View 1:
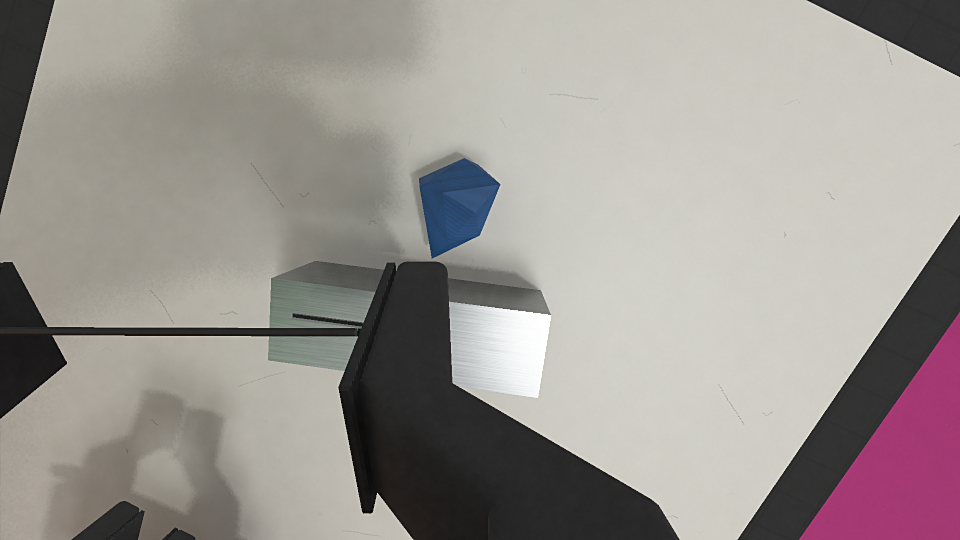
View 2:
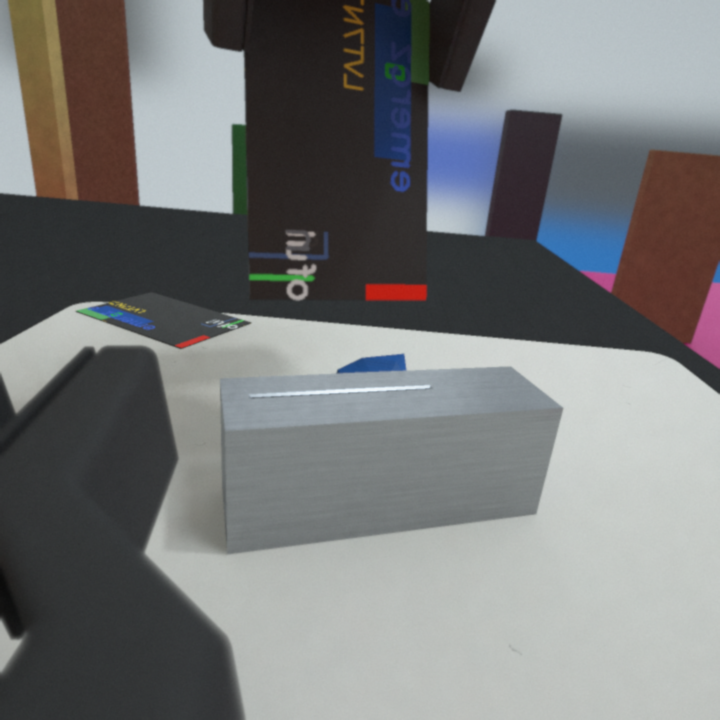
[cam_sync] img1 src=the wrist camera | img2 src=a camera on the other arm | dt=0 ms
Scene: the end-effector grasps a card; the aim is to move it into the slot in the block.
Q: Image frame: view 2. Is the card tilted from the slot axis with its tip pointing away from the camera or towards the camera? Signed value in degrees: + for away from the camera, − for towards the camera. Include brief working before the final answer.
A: If it were straight, the card would be seen about 73° from end-on
It's seen about 90° from end-on
Its back end leans 90 - 73 = 17° away from the camera, so its tip points towards the camera
Answer: -17

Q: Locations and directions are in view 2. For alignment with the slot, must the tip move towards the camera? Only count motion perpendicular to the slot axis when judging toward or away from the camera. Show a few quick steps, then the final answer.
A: View 2: tip at [343, 300], slot at [344, 391]
View 1: tip at [342, 329], slot at [367, 326]
Let g be the gap along the axis, d the offset away from view 2's camera, and s the offset to the right in view 2
s ≈ -2.3 mm
In view 2 it looks 26.0 mm out along the axis: 0.9 g + 0.44 d = 26.0
In view 1 it looks 5.5 mm out along the axis: 0.39 g - 0.86 d - 0.33 s = 5.5
Solving: g = 25.9 mm, d = 6.2 mm
Answer: yes

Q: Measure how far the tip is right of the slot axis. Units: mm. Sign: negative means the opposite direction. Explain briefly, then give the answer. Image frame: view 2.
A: Tip at [343, 300], slot at [344, 391]
Gap along the axis ≈ 25.8 mm
Pushed straight in, it lands at [337, 381]
Its miss has a component of 7.8 px left
Scale that way ≈ 3.34 px/mm
Offset = 7.8 / 3.34 = 2.3 mm
Answer: -2.3

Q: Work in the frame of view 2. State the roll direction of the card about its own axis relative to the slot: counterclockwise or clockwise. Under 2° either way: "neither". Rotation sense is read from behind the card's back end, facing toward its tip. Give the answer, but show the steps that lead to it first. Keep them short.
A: Across its tip, its midline runs from [254, 300] to [421, 300]
Matched to the slot, that would run from [252, 300] to [426, 300]
So it's rolled about 7° counterclockwise
Answer: counterclockwise

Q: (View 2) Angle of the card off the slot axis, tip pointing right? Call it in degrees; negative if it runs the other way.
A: 5

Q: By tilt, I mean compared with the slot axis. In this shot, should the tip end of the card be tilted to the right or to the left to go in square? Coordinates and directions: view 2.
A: It should be tilted to the left.
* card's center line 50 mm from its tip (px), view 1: [263, 330]
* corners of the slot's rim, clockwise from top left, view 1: [294, 314], [441, 334], [440, 337], [294, 318]
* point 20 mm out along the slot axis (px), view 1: [349, 345]
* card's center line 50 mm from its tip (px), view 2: [342, 118]
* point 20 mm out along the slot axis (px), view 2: [349, 327]
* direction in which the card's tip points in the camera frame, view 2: [0.00, 0.99, 0.11]
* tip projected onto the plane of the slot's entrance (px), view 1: [367, 307]

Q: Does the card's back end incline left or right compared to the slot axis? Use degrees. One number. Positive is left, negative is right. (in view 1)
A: -2

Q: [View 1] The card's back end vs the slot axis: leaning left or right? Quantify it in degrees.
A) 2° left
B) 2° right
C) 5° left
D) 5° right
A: B
